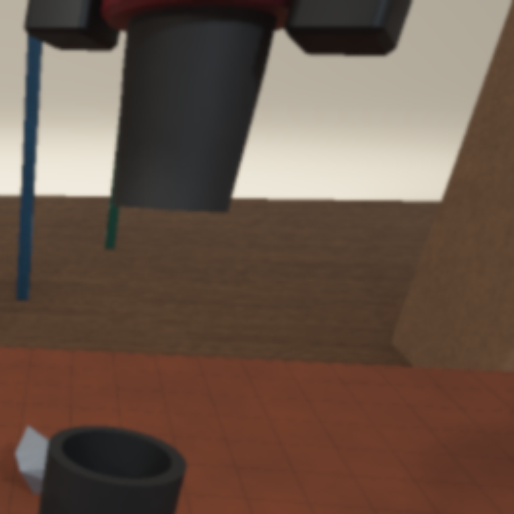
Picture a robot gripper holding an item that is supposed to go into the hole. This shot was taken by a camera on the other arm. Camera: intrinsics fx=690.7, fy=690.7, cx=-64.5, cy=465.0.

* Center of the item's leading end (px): [169, 208]
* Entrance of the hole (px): [115, 453]
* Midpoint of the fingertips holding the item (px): [189, 44]
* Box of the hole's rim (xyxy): [61, 431, 171, 478]
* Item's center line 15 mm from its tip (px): [186, 106]
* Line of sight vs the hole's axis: 66 deg
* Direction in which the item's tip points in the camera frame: [-0.04, 0.92, 0.39]
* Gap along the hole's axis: 45.4 mm
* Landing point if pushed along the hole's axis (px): [120, 455]
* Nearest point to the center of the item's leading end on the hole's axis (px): [163, 207]
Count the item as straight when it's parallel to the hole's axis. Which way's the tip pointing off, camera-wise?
Toward the camera.
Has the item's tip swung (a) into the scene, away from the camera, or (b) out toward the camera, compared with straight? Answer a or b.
b
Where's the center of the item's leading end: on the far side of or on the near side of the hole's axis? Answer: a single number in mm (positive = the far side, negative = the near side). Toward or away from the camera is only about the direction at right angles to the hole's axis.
-0.7
